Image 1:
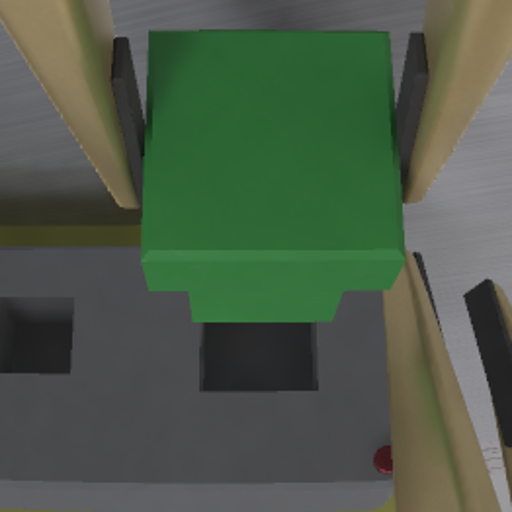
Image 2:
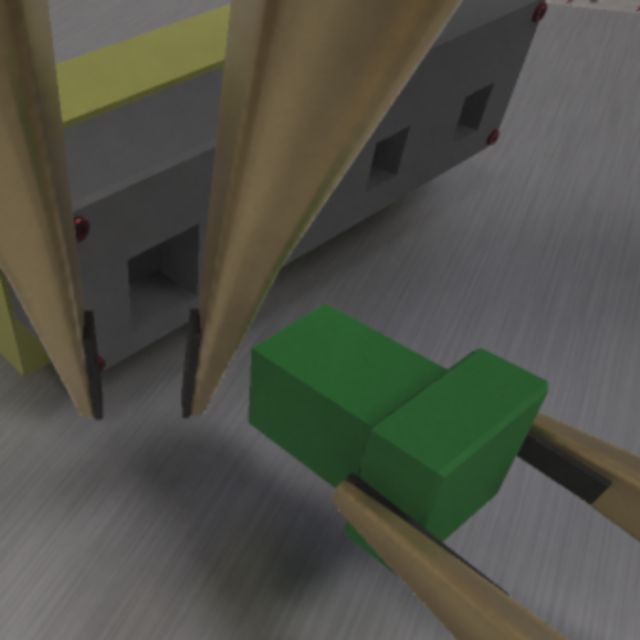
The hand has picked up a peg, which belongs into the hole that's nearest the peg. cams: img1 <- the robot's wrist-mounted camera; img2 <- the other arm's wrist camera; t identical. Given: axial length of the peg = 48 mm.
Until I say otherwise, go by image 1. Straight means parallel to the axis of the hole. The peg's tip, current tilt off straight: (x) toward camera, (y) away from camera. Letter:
y
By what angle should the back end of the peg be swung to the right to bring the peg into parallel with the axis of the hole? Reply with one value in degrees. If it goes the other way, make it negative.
-1
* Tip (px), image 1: (261, 256)
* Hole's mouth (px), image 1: (258, 335)
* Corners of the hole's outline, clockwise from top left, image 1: (200, 280), (315, 280), (318, 390), (199, 391)
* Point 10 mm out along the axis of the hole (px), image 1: (258, 319)
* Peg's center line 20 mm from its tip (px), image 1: (265, 214)
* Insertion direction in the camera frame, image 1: [0.01, 0.42, 0.91]
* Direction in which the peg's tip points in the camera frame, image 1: [-0.02, 0.36, 0.93]
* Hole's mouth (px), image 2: (165, 279)
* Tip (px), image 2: (285, 364)
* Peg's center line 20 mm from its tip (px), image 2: (355, 409)
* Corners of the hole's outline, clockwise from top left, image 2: (127, 260), (199, 223), (197, 297), (132, 333)
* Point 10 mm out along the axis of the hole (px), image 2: (189, 297)
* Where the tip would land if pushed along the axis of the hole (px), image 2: (163, 280)
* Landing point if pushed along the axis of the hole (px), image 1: (260, 335)
